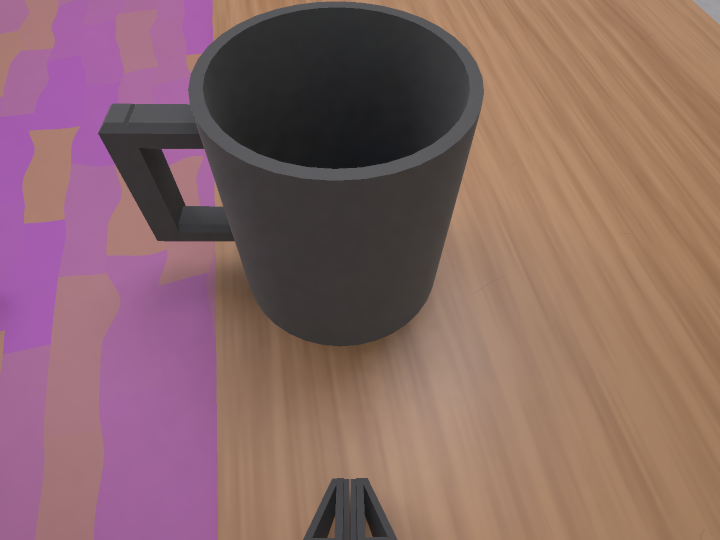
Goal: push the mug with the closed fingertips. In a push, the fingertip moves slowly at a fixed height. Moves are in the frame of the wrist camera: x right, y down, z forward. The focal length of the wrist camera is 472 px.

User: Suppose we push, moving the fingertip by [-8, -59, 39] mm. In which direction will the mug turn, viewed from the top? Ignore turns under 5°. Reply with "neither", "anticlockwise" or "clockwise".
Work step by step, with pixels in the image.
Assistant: The push goes from [349, 491] to [330, 283].
In the image, it goes mostly up.
The center of mass is at [322, 200]. Projected to the push's height, it's at [325, 252].
The push's line passes through the center of mass.
Pushing up, through the center of mass, slides it with almost no turn.
Answer: neither

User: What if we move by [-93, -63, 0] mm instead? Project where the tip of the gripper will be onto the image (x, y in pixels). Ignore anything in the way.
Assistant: [25, 272]

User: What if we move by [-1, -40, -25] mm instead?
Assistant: [342, 371]

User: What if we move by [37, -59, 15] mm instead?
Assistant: [465, 283]

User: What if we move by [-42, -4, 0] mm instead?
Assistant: [203, 477]

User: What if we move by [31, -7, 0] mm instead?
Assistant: [458, 465]
